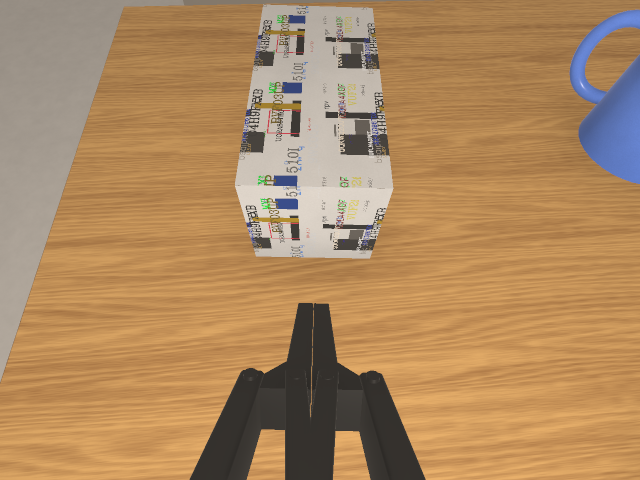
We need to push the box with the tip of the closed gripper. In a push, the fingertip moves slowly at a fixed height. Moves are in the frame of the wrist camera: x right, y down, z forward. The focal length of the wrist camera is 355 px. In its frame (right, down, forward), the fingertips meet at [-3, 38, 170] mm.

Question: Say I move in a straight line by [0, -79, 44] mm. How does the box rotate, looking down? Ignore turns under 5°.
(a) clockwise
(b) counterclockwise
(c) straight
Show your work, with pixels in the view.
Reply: The push goes from [313, 319] to [314, 171].
In the view, it goes mostly up.
The center of mass is at [315, 129].
The push's line passes through the center of mass.
Pushing up, through the center of mass, slides it with almost no turn.
Answer: c

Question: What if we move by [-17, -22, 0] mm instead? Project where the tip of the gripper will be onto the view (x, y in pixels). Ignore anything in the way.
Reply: [276, 274]

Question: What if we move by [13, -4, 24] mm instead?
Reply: [338, 302]

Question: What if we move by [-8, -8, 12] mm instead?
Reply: [298, 299]
